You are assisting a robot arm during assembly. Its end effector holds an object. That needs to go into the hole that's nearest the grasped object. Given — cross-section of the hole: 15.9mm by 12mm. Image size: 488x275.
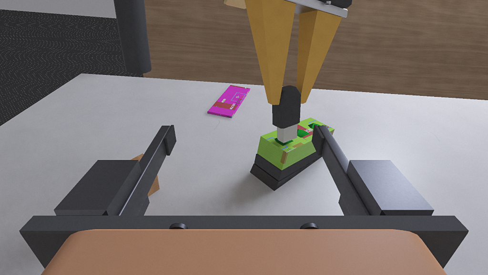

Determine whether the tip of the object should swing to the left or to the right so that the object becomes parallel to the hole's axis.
left
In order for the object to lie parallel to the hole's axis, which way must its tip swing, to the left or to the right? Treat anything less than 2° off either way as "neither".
left
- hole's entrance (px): (283, 140)
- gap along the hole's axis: 3.3 mm
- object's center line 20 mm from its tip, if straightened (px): (291, 117)
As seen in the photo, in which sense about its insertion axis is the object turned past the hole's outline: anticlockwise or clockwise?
clockwise
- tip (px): (285, 138)
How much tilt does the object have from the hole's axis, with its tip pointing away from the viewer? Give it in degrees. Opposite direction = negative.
0
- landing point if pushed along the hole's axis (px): (285, 141)
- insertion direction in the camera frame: [-0.15, 0.85, 0.50]
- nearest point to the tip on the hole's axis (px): (284, 137)
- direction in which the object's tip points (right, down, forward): [0.06, 0.89, 0.45]
